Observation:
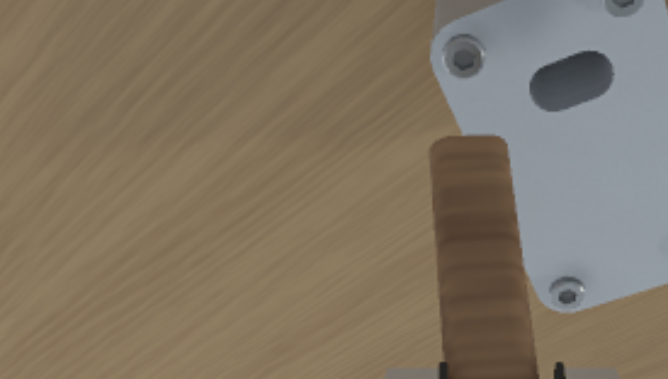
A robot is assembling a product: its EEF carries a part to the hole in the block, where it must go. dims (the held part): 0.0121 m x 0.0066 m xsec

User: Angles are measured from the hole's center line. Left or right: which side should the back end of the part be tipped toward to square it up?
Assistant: Left
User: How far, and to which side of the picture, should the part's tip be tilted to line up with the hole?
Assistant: 3° to the right
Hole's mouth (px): [571, 81]
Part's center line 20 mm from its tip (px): [479, 255]
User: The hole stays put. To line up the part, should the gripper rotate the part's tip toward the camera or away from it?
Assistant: Rotate the tip 20° away from the camera.
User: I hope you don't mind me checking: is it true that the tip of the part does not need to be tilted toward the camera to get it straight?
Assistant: Yes
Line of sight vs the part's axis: 47°
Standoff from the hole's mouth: 12.6 mm
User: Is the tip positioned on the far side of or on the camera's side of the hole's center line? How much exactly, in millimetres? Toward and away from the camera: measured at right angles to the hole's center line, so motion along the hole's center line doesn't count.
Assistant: 3.6 mm to the far side
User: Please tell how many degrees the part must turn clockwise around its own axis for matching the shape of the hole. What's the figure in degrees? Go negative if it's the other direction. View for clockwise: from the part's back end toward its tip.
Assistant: -22
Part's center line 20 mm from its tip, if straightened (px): [466, 219]
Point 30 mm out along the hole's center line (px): [589, 175]
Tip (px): [468, 149]
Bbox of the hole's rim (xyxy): [529, 50, 613, 111]
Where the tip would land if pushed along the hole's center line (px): [469, 112]
